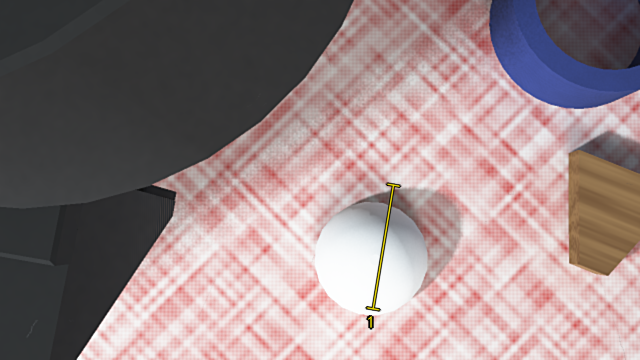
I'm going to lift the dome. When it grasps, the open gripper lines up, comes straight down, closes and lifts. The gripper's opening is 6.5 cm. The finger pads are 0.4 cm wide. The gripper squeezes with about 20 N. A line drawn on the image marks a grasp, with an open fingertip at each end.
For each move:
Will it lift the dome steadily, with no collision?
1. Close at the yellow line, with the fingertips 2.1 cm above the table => No.
